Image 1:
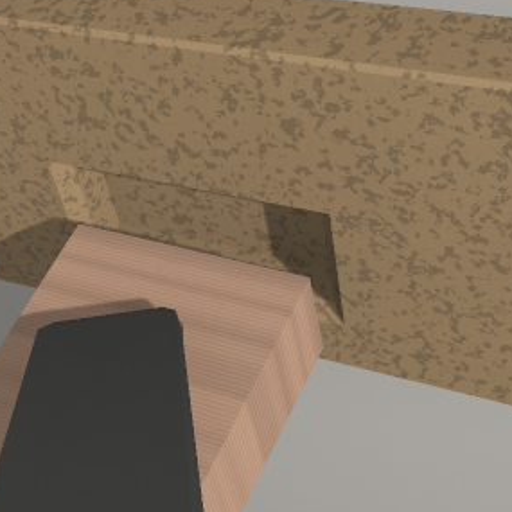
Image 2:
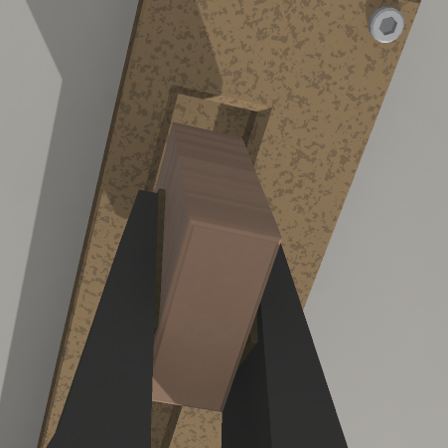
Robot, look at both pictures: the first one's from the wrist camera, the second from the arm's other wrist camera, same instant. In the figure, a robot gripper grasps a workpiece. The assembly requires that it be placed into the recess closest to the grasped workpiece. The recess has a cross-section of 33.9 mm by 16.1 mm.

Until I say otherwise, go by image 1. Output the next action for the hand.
Tilt the workpiece's back end 2° towards the camera, pivoting on its leading end. Shift the workpiece 0.31 cm left. Then guide it straight in.
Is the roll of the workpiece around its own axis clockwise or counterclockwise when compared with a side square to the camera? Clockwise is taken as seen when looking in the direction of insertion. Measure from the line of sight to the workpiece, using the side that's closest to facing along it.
Counterclockwise
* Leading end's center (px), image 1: [202, 280]
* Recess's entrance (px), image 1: [195, 243]
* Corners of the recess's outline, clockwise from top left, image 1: [64, 174], [314, 223], [328, 313], [96, 260]
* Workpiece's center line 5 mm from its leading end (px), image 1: [185, 310]
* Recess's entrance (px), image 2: [197, 185]
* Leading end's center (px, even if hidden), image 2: [186, 202]
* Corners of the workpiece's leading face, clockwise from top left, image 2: [175, 125], [236, 139], [196, 273], [140, 262]
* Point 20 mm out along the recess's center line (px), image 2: [209, 231]
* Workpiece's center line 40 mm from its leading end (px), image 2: [205, 309]
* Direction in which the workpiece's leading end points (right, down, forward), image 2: [-0.08, -0.44, 0.89]
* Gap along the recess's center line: 0.39 cm
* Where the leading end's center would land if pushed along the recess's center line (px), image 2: [184, 194]
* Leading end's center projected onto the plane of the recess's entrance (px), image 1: [215, 257]
